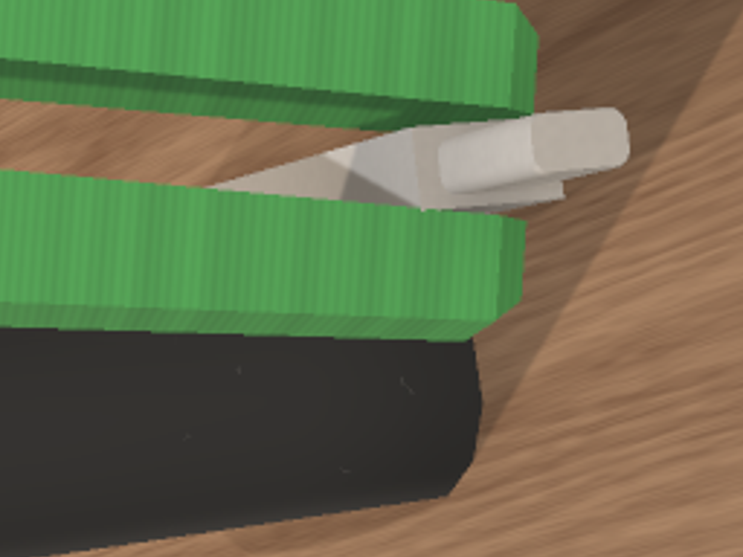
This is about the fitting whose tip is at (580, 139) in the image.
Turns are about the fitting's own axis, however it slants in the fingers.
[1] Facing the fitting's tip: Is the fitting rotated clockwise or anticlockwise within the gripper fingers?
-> Anticlockwise
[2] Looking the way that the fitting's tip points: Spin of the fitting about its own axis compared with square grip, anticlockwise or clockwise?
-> Clockwise
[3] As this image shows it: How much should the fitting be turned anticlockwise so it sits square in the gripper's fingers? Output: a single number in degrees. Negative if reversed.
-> -12
